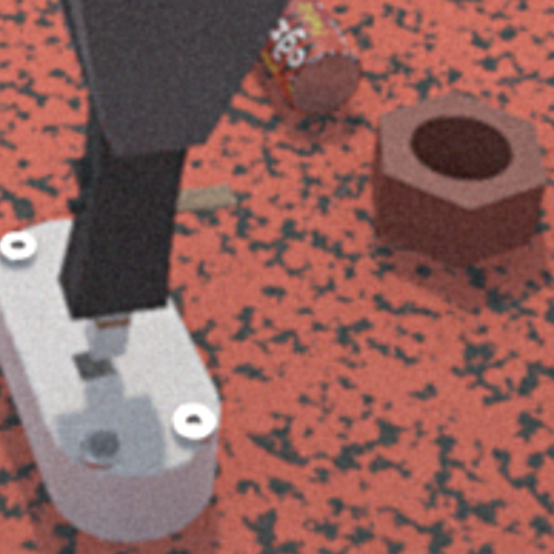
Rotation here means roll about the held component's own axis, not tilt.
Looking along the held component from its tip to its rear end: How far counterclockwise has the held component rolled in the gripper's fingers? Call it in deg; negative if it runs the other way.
-0.2
